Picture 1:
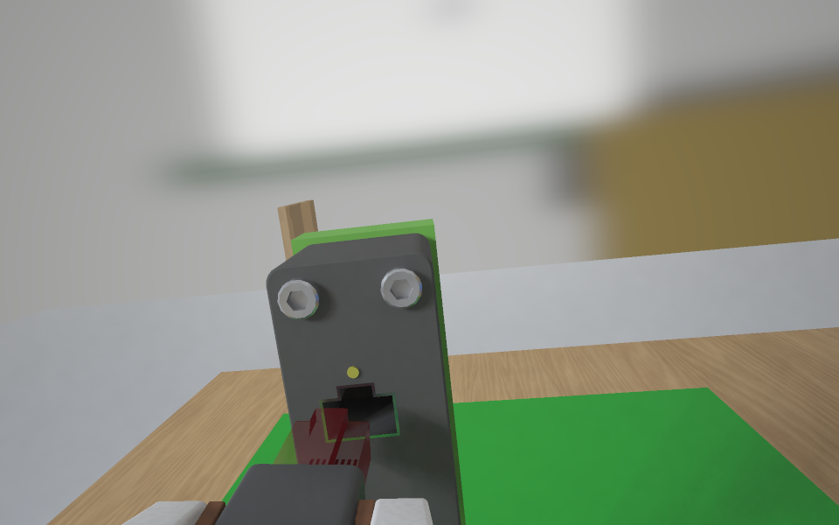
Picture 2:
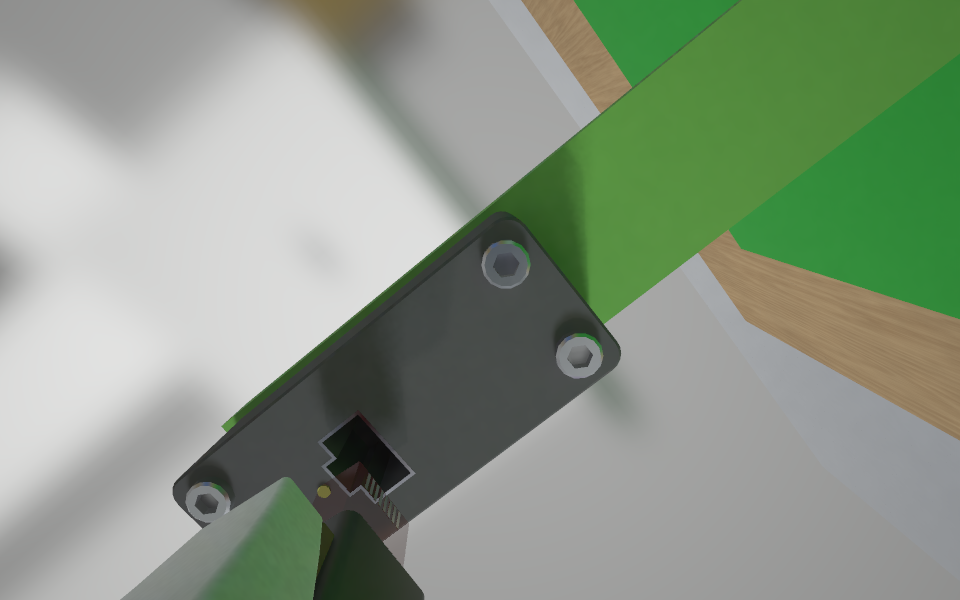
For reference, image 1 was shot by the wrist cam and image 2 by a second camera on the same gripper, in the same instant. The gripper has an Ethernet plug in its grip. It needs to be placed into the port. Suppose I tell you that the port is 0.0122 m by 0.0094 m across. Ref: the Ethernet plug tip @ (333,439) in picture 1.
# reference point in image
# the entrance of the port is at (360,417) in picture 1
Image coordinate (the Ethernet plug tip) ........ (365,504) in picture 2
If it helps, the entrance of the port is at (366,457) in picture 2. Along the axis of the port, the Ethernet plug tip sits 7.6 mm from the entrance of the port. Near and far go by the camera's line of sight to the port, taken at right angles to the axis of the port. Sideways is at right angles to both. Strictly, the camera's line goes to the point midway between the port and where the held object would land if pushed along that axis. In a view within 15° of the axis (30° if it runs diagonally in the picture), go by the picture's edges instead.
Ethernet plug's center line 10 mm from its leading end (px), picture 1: (318,481)
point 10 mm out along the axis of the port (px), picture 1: (352,450)
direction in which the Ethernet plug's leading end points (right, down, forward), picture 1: [0.04, -0.22, 0.97]
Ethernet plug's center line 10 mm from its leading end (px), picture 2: (352,551)
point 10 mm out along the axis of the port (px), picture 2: (351,493)
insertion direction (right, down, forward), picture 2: [0.00, -0.19, 0.98]
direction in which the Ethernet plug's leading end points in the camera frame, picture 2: [-0.05, -0.21, 0.98]
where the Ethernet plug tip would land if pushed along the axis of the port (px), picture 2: (375,476)
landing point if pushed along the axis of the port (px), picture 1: (341,414)
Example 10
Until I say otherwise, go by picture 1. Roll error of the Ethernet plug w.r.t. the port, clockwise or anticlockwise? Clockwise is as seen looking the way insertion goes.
clockwise
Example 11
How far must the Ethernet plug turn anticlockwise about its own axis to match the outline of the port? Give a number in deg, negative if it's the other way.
6
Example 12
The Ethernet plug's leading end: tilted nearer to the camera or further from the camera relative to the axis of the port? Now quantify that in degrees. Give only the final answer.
nearer, 2°
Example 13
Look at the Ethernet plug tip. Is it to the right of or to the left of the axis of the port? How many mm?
left, 3.2 mm
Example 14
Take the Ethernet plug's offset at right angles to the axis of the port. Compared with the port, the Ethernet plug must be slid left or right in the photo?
Right
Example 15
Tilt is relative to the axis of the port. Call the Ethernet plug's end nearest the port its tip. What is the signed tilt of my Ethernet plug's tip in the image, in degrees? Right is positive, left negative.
2°
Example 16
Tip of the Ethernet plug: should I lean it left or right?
Left.
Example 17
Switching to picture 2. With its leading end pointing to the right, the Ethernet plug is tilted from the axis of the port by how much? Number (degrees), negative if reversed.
-3
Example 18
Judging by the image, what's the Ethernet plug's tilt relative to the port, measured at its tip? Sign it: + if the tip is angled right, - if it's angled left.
-3°
